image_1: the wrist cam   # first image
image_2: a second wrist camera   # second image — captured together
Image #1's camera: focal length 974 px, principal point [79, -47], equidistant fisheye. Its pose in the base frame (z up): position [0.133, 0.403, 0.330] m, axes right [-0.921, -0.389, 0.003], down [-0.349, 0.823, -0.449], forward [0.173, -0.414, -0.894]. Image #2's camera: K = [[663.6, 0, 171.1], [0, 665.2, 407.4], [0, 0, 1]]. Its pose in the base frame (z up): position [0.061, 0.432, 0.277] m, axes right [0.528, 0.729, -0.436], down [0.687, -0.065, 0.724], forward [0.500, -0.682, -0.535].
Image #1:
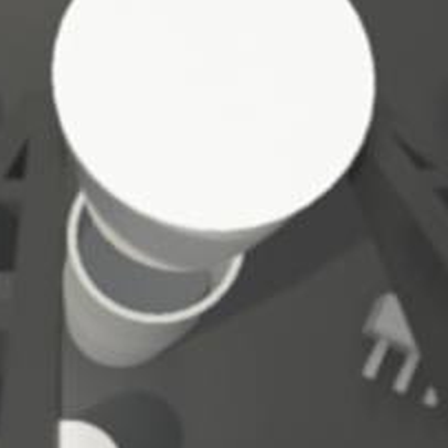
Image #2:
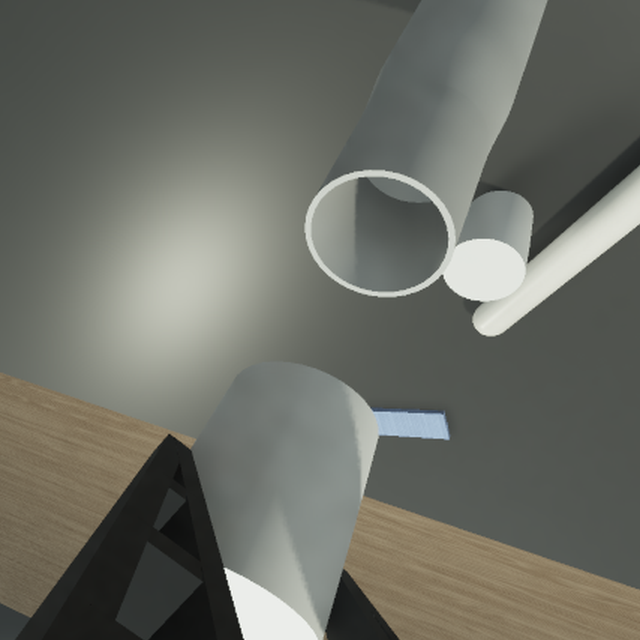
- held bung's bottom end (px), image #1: [183, 170]
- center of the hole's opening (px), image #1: [157, 235]
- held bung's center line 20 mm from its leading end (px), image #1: [198, 125]
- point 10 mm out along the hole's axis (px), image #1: [161, 225]
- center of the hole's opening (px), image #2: [376, 238]
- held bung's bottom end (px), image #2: [301, 416]
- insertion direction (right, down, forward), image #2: [0.44, -0.72, 0.53]
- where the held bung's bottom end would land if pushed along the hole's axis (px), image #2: [381, 238]
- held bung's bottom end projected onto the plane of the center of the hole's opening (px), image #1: [153, 239]
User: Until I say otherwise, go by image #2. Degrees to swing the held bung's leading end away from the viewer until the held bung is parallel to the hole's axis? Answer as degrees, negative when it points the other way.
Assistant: 1
